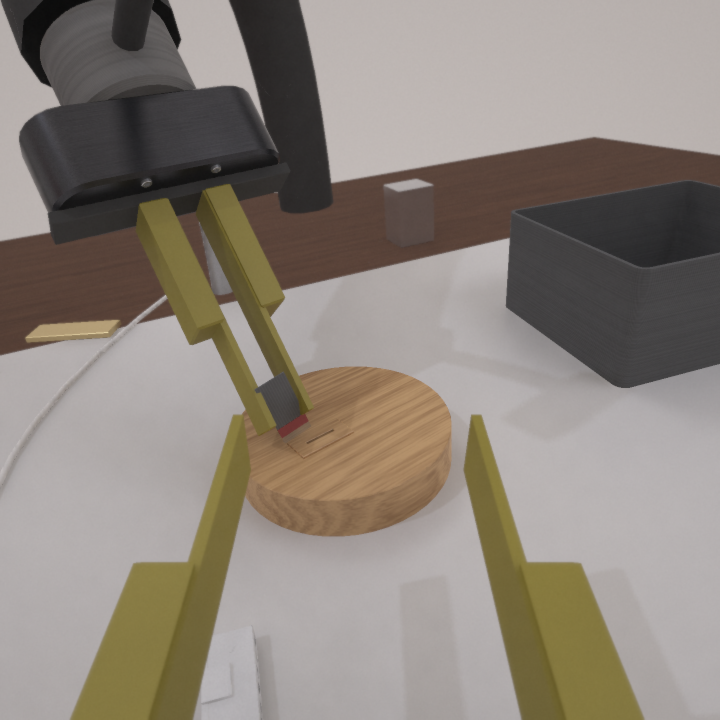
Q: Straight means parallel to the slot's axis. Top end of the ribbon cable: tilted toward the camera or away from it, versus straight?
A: Toward

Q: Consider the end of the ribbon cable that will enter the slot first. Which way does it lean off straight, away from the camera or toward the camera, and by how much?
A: Away from the camera, 8°

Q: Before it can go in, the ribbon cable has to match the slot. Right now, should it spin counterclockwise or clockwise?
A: counterclockwise

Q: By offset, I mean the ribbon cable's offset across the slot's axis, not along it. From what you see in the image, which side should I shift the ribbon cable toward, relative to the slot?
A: The right

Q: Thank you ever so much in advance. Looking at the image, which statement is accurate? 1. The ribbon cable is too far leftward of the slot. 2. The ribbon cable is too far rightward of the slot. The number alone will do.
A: 1

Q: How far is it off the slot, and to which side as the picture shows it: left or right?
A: 11.0 mm to the left

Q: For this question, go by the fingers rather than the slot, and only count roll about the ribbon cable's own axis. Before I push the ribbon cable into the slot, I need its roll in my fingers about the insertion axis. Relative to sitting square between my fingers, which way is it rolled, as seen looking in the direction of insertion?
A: Clockwise

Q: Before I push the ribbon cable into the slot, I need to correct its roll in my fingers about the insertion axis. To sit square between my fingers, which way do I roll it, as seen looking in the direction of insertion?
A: Counterclockwise

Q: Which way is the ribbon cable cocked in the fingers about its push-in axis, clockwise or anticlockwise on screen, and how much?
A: clockwise, 7°

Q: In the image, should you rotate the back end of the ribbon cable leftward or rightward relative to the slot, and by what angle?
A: Rightward, 13°
